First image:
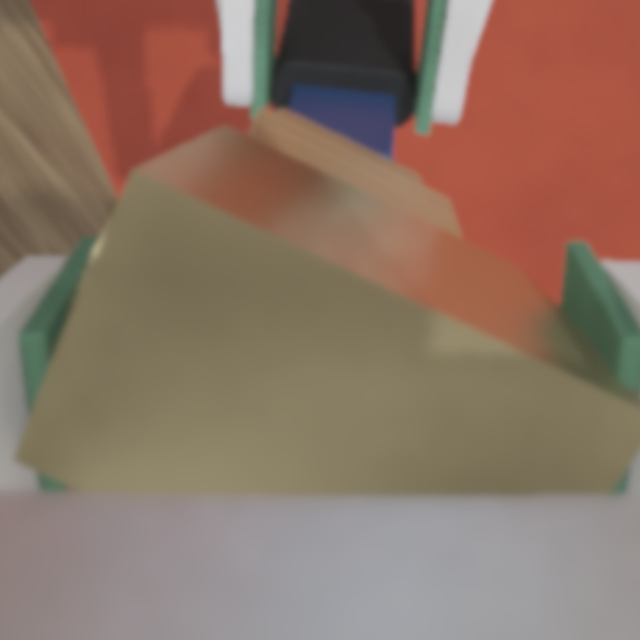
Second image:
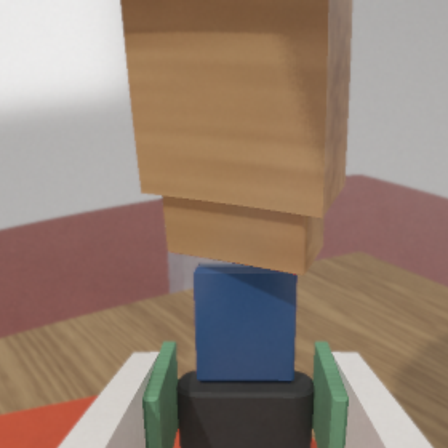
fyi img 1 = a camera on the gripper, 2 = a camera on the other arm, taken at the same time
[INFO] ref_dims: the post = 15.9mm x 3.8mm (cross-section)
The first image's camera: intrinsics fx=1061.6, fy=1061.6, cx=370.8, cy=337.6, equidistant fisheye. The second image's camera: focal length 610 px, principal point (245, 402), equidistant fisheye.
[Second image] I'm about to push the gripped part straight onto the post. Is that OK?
Not yet. Swing the gripped part's rear end 18° farther from the camera, pivoting on its leading end. Twist it 21° counterclockwise, as seen from its rear end. Then push it straight on.
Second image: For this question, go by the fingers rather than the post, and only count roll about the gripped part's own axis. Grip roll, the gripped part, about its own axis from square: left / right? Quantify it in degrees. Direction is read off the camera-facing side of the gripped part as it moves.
26° left
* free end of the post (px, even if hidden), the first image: (336, 164)
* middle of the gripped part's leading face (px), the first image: (335, 171)
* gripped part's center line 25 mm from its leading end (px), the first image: (335, 229)
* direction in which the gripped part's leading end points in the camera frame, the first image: [-0.03, -0.41, 0.91]
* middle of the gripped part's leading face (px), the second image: (245, 248)
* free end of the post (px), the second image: (245, 264)
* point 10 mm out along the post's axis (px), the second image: (245, 200)
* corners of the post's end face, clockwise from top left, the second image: (198, 263), (292, 263), (293, 266), (197, 266)
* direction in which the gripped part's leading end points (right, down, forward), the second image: [0.03, 0.73, 0.69]
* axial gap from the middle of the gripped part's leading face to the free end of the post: 3 mm
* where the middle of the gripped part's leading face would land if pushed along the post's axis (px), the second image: (245, 265)
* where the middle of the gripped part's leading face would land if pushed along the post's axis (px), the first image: (336, 161)
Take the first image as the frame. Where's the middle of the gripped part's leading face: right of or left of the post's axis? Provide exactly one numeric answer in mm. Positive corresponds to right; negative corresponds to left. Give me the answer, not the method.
0
